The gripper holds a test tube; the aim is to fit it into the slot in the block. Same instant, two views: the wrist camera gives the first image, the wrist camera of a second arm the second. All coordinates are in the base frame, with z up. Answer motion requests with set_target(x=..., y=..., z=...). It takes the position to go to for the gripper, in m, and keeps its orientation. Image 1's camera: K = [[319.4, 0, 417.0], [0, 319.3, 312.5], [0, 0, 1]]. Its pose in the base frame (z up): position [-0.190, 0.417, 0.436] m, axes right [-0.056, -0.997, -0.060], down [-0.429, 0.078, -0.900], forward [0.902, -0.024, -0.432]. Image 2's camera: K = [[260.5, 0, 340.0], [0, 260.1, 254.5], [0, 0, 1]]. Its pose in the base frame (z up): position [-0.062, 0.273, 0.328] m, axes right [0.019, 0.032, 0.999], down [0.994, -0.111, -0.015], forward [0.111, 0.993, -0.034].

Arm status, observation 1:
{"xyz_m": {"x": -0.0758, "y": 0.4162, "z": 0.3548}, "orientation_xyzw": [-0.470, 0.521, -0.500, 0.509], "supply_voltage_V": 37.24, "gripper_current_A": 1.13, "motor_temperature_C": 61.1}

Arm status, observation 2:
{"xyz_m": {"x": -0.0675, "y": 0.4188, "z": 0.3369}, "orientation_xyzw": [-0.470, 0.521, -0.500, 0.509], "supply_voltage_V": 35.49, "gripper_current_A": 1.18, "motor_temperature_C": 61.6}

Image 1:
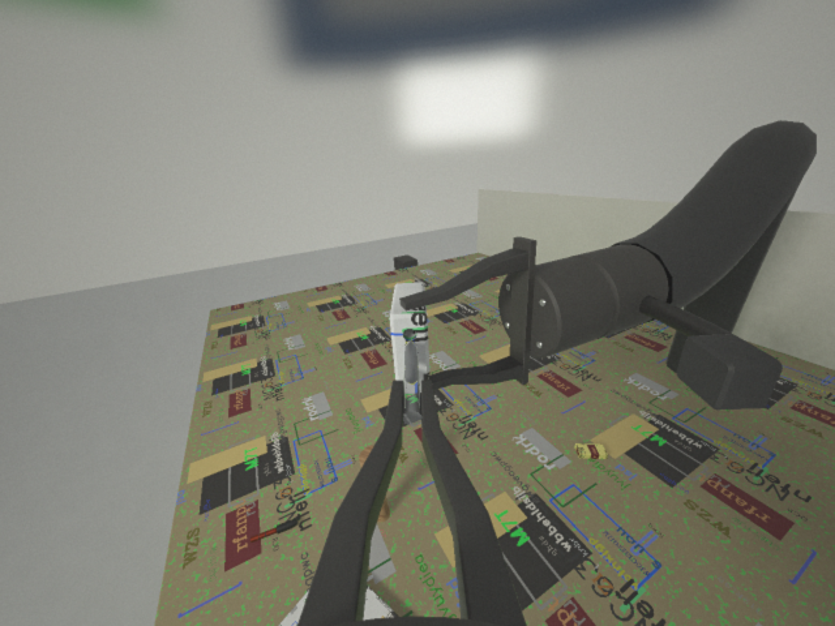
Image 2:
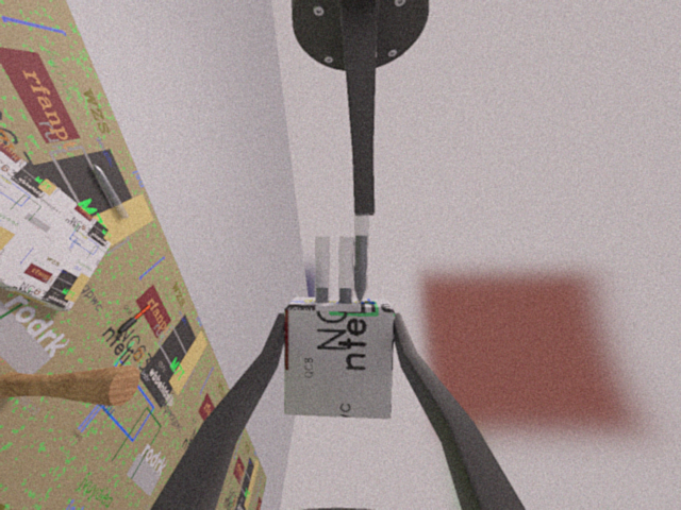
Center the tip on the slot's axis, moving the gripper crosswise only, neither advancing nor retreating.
set_target(x=-0.0673, y=0.4189, z=0.3419)
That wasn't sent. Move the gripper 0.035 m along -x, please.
set_target(x=-0.1025, y=0.4188, z=0.3369)
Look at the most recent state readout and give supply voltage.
35.49 V
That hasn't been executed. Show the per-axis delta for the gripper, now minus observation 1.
{"x": 0.0083, "y": 0.0026, "z": -0.0179}
